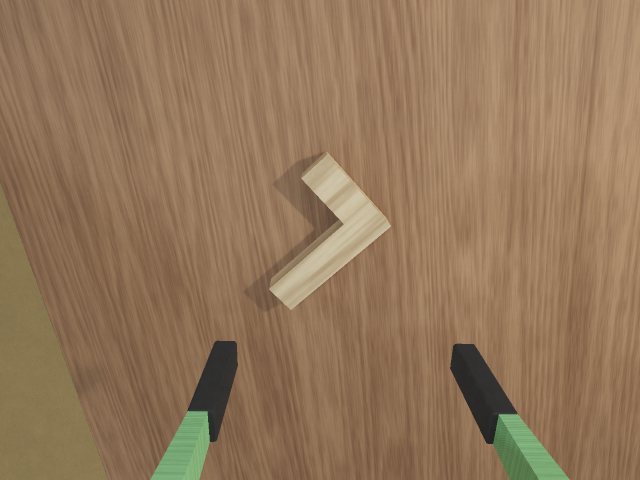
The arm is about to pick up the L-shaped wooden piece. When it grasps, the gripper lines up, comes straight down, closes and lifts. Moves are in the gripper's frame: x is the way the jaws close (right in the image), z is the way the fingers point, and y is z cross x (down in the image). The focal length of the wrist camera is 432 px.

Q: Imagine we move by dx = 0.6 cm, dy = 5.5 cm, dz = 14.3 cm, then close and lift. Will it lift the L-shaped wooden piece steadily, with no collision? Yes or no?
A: No
